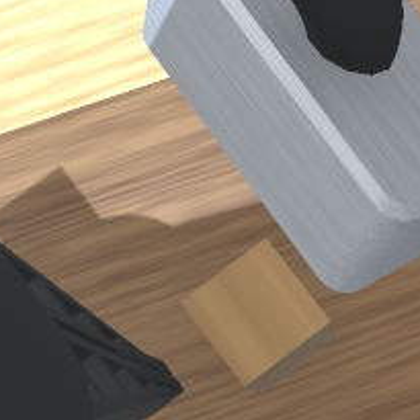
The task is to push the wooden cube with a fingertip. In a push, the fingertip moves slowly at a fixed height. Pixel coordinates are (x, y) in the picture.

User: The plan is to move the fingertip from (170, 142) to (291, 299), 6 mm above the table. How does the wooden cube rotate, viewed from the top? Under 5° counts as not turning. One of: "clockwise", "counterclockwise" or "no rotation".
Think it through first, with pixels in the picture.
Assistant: In the picture, it goes mostly down.
The center of mass is at (263, 321). Projected to the push's height, it's at (267, 326).
The push's line passes right of the center of mass.
Pushing down, right of the center of mass, turns it clockwise.
Answer: clockwise
